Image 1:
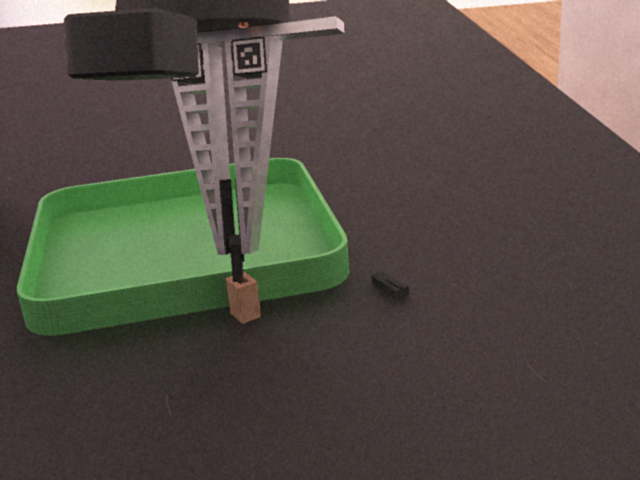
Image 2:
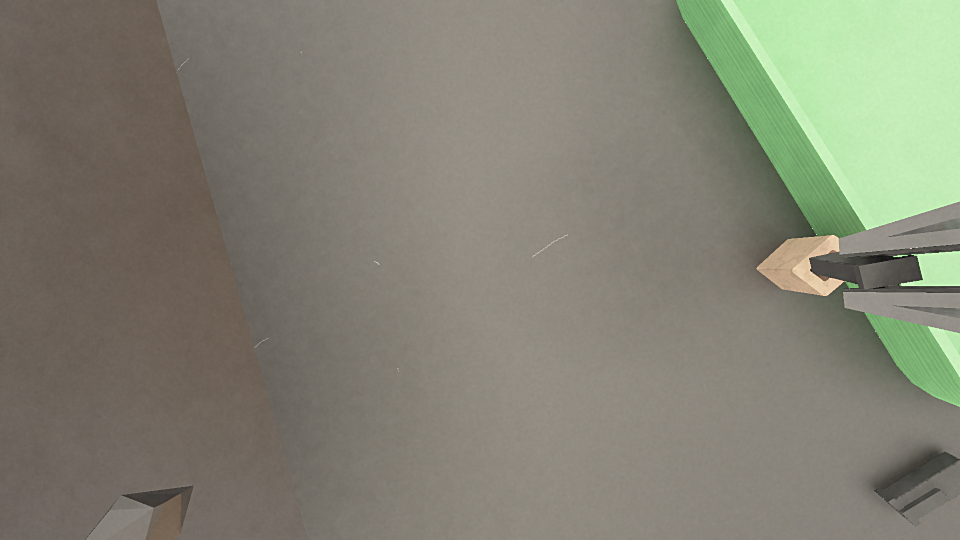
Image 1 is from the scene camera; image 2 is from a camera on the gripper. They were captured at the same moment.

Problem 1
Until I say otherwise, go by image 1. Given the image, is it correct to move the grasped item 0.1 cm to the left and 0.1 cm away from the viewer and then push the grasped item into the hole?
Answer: No. That move goes the wrong way. Tilt the grasped item's rear end 2° to the left and 7° away from the viewer, pivoting on its tip. Twist it 33° anticlockwise, as seen from its rear end. Move the grasped item 0.1 cm to the right and 0.1 cm away from the viewer. Then guide it straight in.
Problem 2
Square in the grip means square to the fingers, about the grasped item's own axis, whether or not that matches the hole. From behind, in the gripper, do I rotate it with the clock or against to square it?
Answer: with
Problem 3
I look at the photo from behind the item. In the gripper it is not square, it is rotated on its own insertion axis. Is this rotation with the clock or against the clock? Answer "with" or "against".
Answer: against
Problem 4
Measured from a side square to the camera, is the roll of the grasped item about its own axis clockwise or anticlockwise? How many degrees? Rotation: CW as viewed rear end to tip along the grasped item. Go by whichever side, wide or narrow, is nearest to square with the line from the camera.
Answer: Unclear from this view: somewhere between 31° clockwise and 1° clockwise. I'd look again from closer, or from another side.
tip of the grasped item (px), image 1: (238, 278)
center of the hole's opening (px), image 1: (241, 280)
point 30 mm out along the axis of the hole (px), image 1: (234, 227)
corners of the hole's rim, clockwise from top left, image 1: (233, 278), (241, 275), (249, 281), (240, 284)
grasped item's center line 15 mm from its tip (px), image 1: (236, 253)
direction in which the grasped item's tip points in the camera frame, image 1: [0.02, 0.85, 0.52]
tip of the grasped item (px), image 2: (827, 262)
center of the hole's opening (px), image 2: (829, 265)
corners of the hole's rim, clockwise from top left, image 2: (808, 270), (833, 249), (849, 261), (824, 282)
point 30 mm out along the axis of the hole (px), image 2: (933, 269)
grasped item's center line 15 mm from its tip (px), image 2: (863, 268)
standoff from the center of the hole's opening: 0.2 cm
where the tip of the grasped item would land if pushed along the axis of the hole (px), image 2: (823, 262)
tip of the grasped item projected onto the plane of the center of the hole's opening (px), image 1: (238, 281)
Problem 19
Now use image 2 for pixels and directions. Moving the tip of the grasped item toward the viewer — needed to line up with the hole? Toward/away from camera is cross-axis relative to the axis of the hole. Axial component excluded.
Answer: no
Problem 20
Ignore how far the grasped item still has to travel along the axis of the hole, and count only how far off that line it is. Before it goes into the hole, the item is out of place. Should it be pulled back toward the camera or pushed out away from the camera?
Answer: Pushed out
